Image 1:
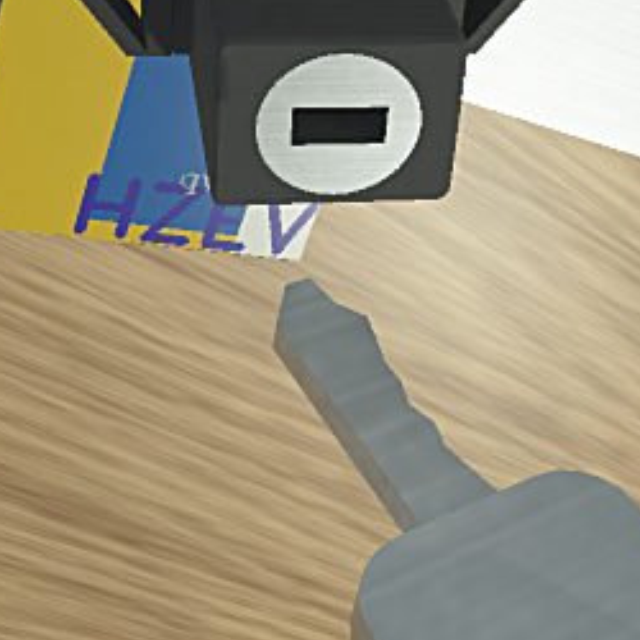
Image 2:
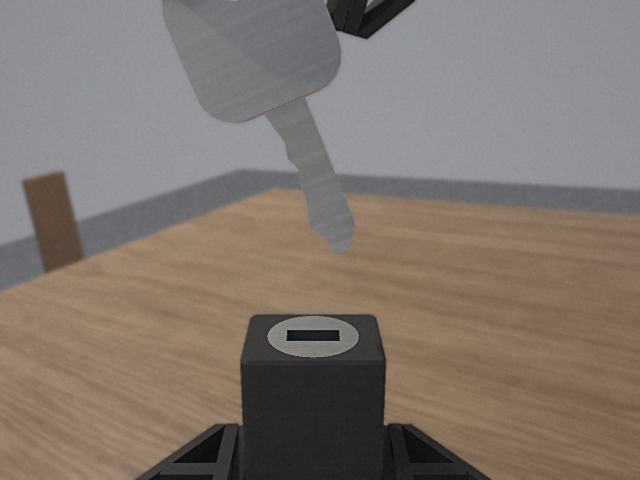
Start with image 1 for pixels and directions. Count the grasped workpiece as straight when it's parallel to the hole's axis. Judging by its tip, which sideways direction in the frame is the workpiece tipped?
Left
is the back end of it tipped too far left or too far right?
right
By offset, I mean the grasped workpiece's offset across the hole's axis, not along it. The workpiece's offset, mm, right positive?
-6.3 mm
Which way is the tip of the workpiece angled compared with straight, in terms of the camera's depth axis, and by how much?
Toward the camera, 15°
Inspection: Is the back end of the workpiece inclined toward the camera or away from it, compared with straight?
The back end is inclined 15° away from the camera.
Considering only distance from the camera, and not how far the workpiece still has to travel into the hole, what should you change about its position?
Move it closer to the camera
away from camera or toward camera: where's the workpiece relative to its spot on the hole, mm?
away from camera, 7.2 mm
